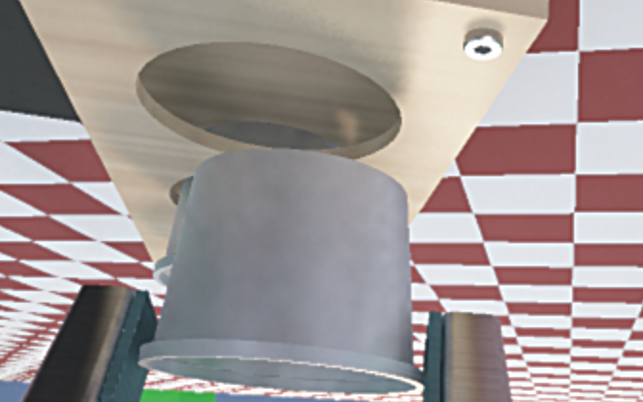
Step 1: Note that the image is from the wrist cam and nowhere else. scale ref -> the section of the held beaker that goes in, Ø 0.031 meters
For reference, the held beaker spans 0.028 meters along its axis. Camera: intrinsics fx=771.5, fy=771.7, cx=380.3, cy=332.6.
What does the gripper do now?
Shift the held beaker 5.5 mm left and 3.6 mm closer to the camera. Then push it straight in.
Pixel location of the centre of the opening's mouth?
(271, 113)
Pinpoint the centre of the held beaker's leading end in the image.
(302, 191)
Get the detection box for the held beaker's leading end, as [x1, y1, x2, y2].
[194, 148, 407, 225]
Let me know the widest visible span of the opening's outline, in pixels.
269
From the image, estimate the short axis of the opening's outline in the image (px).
116
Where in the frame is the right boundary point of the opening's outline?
(399, 131)
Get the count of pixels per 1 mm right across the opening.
7.1
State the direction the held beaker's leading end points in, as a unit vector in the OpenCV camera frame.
[0.07, -0.98, 0.17]
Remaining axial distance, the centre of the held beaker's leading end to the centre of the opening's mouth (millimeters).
9.8 mm
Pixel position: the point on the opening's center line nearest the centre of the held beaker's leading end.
(264, 178)
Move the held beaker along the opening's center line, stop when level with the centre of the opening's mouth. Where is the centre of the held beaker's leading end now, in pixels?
(308, 129)
